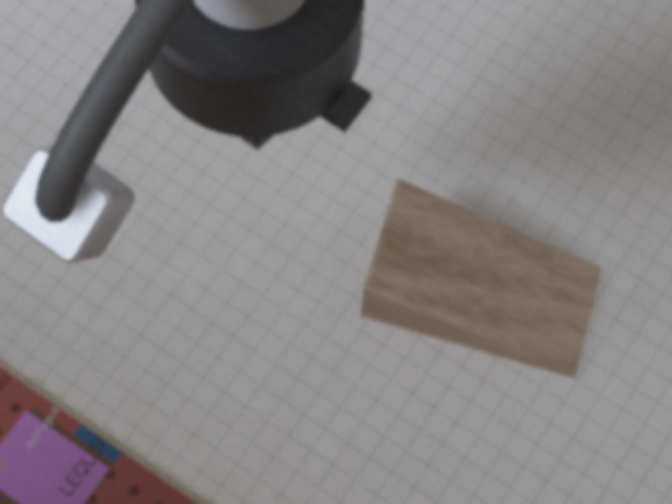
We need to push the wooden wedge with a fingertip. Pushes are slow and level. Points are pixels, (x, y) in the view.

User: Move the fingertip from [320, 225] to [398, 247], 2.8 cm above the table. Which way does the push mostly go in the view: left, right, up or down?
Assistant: right

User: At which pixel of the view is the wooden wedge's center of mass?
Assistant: [453, 274]

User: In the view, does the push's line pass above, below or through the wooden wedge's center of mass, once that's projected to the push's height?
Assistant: Through it

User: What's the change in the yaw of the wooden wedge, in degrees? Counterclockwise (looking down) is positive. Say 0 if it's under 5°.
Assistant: 0
